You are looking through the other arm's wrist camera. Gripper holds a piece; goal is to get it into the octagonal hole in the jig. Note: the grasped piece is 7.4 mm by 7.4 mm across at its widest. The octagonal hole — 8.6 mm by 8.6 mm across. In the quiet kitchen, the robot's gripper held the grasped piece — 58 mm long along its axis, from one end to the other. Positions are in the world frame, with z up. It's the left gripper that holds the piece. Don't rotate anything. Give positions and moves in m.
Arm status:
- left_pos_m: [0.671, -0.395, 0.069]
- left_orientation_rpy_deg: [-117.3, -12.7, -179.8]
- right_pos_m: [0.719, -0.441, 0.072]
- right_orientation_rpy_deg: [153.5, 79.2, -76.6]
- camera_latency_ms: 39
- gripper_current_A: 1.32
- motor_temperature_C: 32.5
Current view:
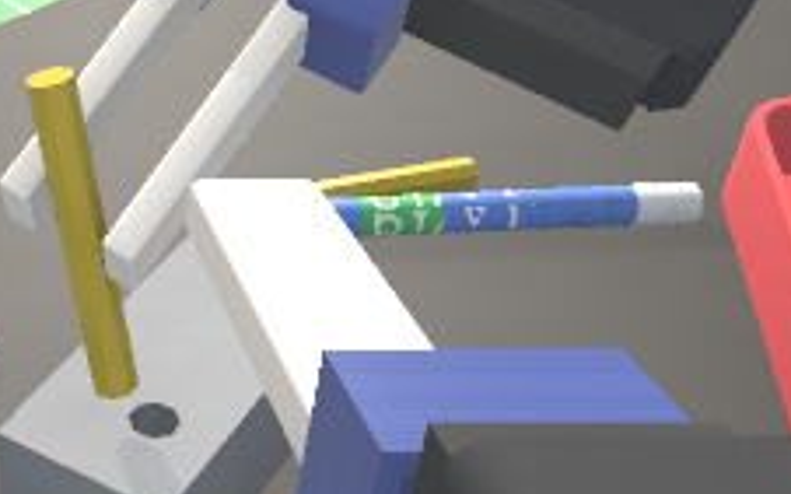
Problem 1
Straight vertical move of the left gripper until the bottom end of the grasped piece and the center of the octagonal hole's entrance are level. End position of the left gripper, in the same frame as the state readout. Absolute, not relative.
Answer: [0.671, -0.395, 0.061]
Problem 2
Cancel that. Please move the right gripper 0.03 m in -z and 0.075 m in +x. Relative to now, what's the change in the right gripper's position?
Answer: [0.075, 0.000, -0.030]
